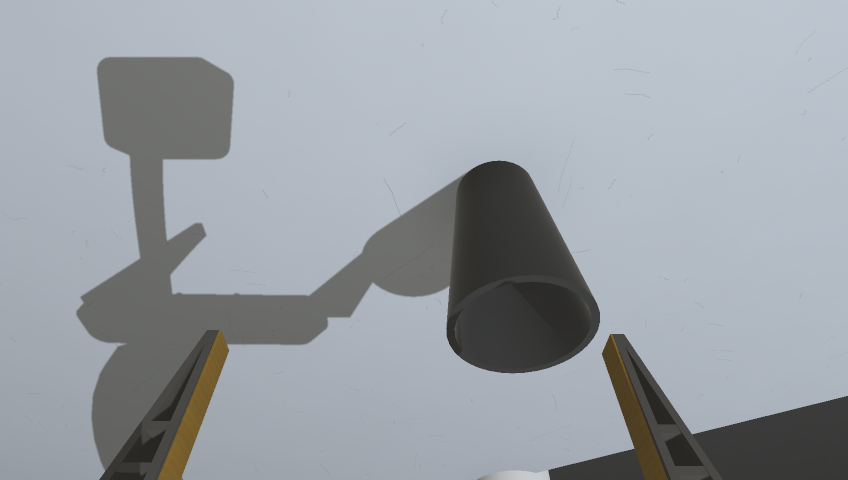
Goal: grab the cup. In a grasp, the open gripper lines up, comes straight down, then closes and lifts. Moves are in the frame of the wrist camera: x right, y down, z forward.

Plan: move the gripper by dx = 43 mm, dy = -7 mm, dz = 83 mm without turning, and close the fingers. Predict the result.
It's held firmly, and lifts cleanly.

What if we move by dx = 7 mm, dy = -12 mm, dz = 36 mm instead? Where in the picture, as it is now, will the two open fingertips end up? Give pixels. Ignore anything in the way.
(288, 285) and (587, 288)
